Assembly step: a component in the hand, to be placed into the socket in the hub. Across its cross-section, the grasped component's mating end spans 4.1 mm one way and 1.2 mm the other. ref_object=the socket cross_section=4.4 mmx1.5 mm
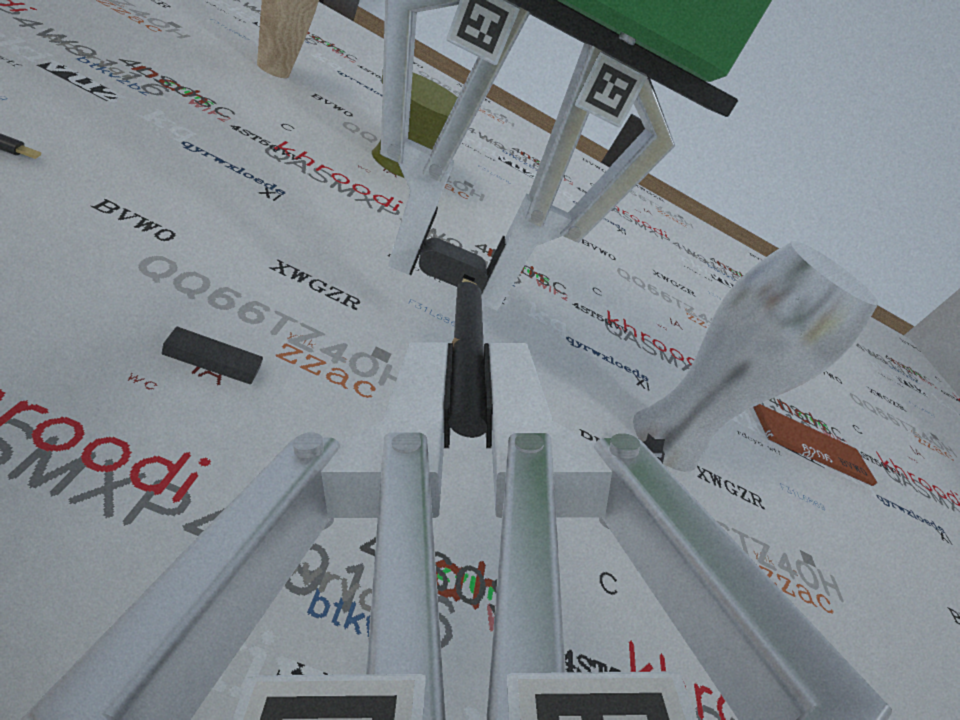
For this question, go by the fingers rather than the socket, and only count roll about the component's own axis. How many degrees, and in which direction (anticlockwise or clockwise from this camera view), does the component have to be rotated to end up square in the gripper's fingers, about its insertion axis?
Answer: 23.0°, anticlockwise

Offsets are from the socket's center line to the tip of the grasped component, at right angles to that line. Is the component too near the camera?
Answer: Yes

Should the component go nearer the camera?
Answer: No
